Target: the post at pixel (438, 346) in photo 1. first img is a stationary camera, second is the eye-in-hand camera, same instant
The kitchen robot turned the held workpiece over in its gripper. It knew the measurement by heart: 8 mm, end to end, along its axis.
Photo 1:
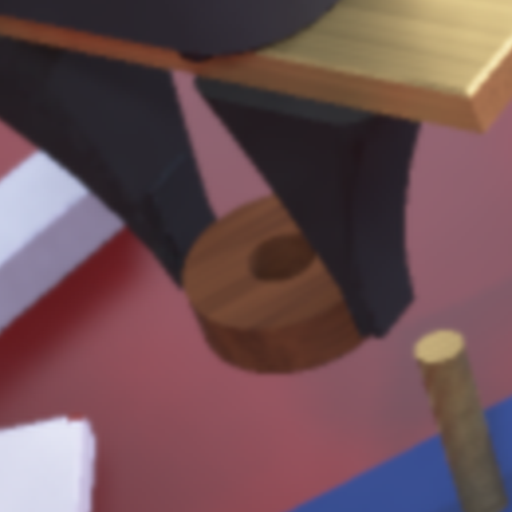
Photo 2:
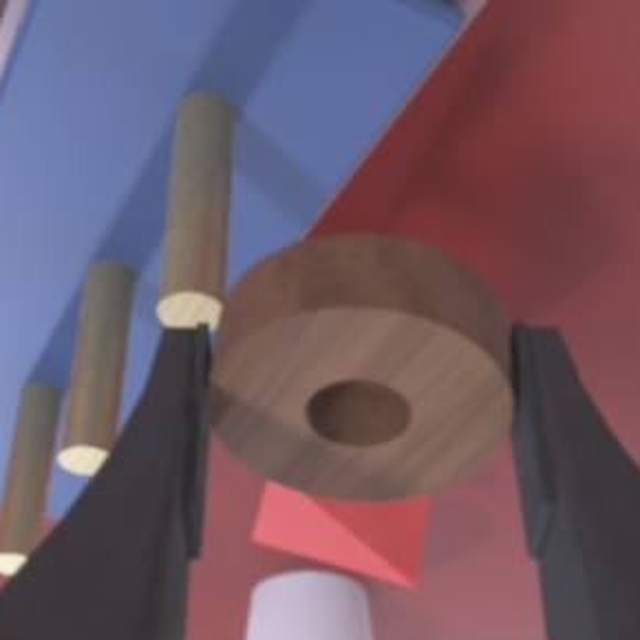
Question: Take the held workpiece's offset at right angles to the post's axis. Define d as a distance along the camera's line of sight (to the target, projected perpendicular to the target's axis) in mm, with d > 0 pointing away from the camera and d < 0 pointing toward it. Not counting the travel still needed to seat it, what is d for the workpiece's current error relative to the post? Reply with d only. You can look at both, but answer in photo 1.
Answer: 7
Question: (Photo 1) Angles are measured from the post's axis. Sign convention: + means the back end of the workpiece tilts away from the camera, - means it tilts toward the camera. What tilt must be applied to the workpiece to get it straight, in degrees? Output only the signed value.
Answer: +7.1
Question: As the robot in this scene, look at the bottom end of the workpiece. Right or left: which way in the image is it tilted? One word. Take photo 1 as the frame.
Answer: right
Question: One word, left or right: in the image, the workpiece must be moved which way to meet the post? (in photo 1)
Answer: right
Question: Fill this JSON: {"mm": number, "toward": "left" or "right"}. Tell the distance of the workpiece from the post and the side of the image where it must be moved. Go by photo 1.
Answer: {"mm": 15, "toward": "right"}
